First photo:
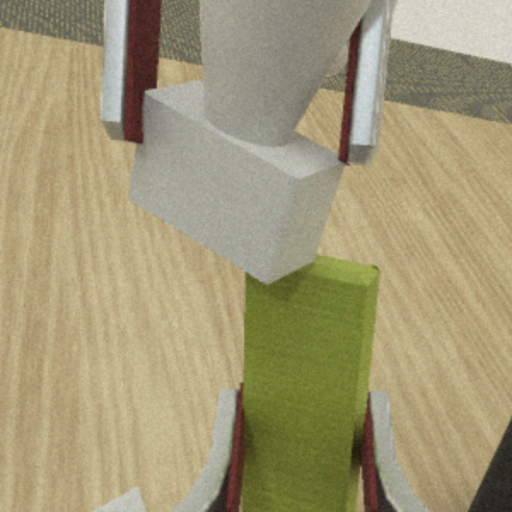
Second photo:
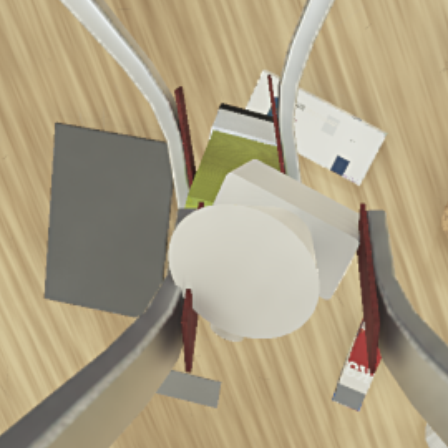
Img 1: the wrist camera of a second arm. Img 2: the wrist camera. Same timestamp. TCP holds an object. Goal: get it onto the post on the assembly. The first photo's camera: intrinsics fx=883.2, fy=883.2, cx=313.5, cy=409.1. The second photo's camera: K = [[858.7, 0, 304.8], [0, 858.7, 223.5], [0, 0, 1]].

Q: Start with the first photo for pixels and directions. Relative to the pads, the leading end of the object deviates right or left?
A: left

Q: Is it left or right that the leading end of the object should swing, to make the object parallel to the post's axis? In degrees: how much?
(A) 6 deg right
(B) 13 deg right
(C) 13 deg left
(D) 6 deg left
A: B

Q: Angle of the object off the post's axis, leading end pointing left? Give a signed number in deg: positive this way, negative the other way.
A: 13

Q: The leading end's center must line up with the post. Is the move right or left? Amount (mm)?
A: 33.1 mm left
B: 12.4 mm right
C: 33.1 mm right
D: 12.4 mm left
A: B

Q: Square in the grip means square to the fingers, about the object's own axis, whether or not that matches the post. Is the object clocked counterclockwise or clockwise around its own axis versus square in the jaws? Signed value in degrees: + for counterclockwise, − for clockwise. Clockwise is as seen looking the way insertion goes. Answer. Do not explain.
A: -25

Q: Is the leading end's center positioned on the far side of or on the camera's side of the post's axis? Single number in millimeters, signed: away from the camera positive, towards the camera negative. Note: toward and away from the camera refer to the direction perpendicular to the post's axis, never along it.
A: -0.4

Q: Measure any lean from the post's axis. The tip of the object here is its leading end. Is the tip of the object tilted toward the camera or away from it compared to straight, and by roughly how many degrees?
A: Away from the camera, 7°

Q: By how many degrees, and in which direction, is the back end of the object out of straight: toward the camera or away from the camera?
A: 7°, toward the camera

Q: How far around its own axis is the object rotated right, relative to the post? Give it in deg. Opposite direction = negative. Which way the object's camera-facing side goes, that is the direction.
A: -10

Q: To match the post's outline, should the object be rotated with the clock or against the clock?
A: against
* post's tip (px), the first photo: [312, 258]
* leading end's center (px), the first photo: [220, 230]
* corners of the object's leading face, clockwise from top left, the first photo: [124, 199], [180, 180], [316, 261], [267, 286]
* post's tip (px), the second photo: [231, 223]
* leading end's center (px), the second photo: [298, 216]
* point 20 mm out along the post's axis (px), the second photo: [223, 262]
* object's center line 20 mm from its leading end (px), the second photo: [270, 244]
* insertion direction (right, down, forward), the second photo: [-0.02, -0.31, 0.95]
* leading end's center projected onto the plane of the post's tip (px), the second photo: [298, 211]
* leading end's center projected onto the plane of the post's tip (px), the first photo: [220, 255]

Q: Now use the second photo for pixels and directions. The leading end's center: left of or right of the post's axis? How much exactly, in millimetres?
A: 11.9 mm right

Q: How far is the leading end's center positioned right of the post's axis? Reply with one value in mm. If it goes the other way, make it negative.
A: 11.9
